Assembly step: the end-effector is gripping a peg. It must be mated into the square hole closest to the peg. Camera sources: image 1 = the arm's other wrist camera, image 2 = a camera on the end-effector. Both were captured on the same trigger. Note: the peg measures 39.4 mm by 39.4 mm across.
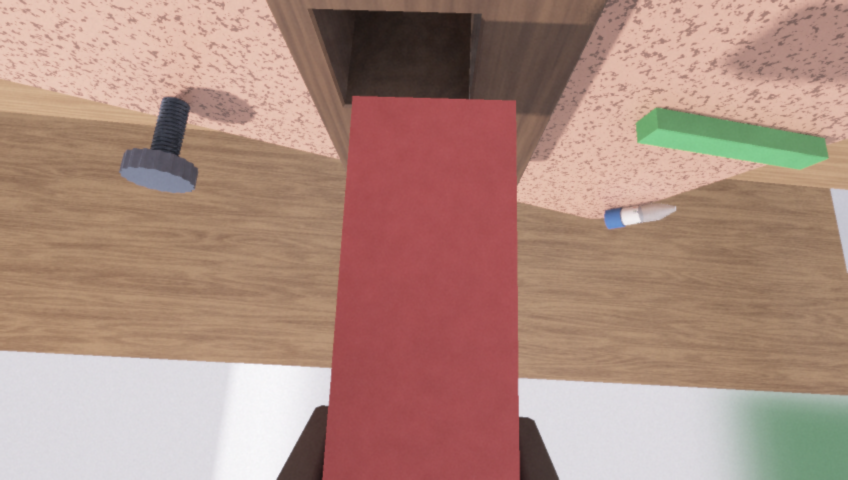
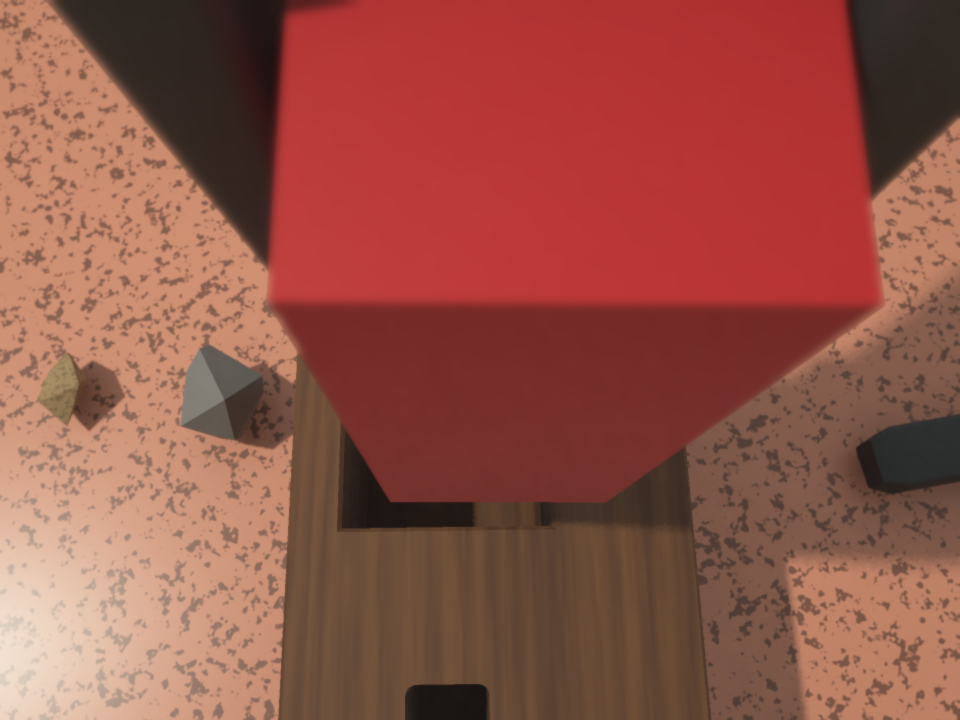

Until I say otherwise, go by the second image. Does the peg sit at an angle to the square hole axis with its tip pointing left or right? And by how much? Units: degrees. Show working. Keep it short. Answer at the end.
Tip at (497, 397)
50 mm back along its center line: (514, 311)
If it were straight, that would be at (507, 293)
The difference has a component of 6.2 px right
At about 7.41 px/mm, that's 6.2 / 7.41 = 0.8 mm
Its rear end leans asin(0.8 / 50) = 1° that way, so its tip points left
Final answer: Left, 1 degree
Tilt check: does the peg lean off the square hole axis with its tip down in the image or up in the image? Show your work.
Tip at (497, 397)
50 mm back along its center line: (514, 311)
If it were straight, that would be at (507, 293)
The difference has a component of 18.5 px down in the image
At about 6.86 px/mm, that's 18.5 / 6.86 = 2.7 mm
Its rear end leans asin(2.7 / 50) = 3° that way, so its tip points up in the image
Final answer: Up
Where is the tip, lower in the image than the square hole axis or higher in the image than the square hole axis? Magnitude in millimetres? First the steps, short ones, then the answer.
Tip at (497, 397), square hole at (446, 424)
Gap along the axis ≈ 21.3 mm
Pushed straight in, it lands at (494, 425)
Its miss has a component of 1.0 px down in the image
Scale that way ≈ 4.59 px/mm
Offset = 1.0 / 4.59 = 0.2 mm
Final answer: Lower, 0.2 mm
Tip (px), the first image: (433, 134)
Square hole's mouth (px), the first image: (402, 68)
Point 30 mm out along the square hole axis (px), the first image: (394, 160)
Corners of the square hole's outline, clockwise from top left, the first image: (311, 11), (482, 16), (468, 111), (344, 106)
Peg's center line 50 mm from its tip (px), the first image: (427, 312)
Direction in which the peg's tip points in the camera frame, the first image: [0.04, -0.98, 0.21]
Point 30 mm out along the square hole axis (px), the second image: (441, 382)
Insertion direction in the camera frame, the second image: [0.00, 0.32, 0.95]
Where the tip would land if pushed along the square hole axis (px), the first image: (436, 70)
